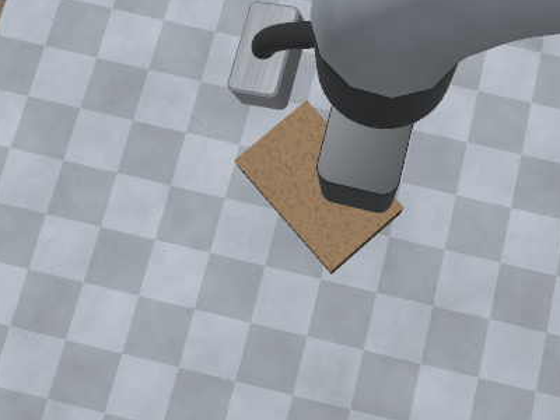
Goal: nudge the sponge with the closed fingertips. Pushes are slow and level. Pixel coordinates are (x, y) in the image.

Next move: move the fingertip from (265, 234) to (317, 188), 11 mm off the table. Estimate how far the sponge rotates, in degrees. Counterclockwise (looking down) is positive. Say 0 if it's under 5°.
0
